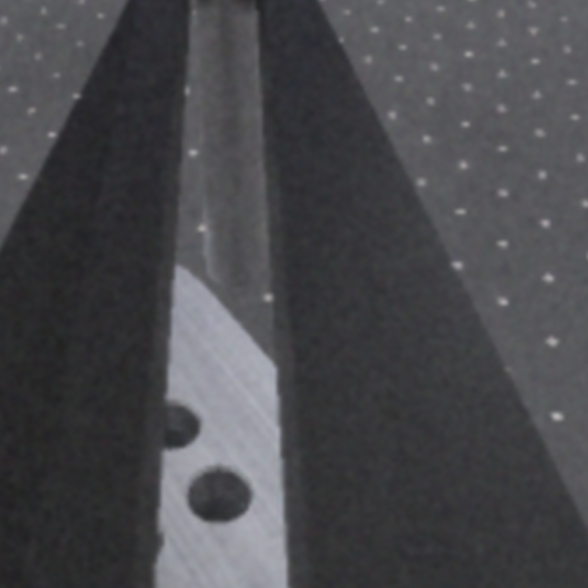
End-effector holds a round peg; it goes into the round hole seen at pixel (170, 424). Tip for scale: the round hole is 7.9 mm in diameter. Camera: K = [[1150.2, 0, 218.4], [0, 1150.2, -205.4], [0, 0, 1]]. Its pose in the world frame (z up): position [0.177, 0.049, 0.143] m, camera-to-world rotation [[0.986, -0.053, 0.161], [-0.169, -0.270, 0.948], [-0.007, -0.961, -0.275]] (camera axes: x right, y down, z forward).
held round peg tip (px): [235, 266]
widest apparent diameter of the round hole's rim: 58 px
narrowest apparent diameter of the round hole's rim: 46 px
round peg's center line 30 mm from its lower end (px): [227, 58]
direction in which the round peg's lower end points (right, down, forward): [0.03, 0.95, 0.30]
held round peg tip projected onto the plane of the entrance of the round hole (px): [235, 437]
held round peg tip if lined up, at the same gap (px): [166, 255]

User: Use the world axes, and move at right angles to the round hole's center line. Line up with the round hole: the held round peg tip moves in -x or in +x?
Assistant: -x

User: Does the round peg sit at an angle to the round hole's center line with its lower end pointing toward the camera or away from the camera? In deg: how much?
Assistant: away, 1°

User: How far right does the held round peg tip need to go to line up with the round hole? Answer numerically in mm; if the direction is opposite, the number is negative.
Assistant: -8.8

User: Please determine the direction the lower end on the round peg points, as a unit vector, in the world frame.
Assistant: [0.03, 0.02, -1.00]

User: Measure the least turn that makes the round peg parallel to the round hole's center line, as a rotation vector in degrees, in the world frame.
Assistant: [-1, 2, 0]

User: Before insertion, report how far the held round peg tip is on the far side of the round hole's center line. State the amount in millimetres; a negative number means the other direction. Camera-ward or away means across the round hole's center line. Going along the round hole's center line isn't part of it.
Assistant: -2.4

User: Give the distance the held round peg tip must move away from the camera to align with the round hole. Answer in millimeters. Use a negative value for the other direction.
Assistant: 2.4

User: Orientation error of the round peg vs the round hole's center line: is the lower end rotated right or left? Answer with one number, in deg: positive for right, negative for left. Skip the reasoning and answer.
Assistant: 2

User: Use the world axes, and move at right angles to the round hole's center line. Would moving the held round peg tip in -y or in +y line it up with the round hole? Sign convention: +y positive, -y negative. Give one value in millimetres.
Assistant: 3.7
